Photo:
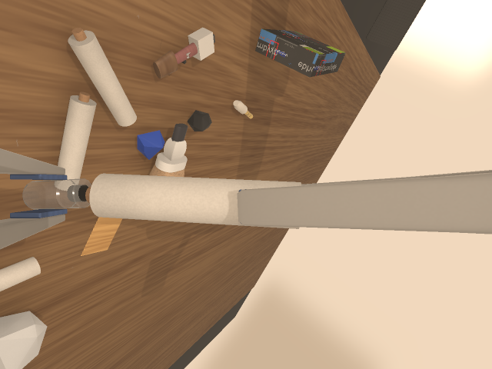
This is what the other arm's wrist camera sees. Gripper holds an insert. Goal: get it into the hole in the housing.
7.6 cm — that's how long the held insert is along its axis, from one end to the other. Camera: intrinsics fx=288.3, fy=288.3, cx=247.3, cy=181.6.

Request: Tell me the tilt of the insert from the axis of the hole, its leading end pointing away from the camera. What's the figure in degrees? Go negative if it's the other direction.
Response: -3

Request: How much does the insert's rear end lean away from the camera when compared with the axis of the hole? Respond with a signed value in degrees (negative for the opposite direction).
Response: 3
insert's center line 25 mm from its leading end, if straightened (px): [154, 192]
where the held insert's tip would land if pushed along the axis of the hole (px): [69, 195]
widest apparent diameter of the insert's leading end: 17 px
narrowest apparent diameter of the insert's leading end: 11 px
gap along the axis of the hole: 9.0 mm
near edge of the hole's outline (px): [78, 193]
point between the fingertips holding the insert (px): [245, 204]

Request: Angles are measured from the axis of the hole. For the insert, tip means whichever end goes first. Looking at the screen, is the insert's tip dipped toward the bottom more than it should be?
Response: No

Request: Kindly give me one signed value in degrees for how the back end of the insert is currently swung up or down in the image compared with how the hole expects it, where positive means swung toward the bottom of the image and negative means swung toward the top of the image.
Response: +5°
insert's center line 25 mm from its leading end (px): [156, 198]
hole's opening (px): [84, 193]
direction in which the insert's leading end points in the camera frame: [-0.99, -0.05, 0.09]
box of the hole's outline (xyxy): [78, 184, 90, 201]

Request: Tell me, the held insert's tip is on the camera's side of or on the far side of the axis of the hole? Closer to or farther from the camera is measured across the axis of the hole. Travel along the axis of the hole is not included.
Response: camera's side

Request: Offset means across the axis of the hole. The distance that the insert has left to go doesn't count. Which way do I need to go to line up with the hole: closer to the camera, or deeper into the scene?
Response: Deeper into the scene.
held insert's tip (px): [90, 194]
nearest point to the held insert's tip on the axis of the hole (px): [104, 192]
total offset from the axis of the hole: 8.2 mm
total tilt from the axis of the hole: 6°
